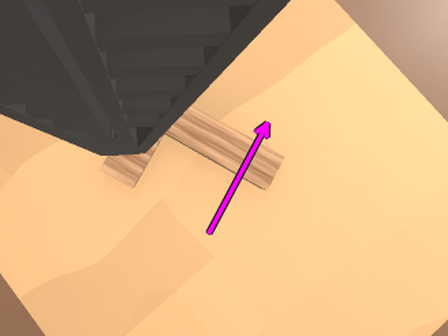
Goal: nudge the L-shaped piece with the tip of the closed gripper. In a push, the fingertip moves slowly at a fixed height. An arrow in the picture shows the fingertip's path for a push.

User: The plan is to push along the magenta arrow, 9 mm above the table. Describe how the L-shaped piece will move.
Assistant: It slides, and turns counterclockwise by about 40° (seen from above).

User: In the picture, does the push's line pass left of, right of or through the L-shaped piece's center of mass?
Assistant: Right of it

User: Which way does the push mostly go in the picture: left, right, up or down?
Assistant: up
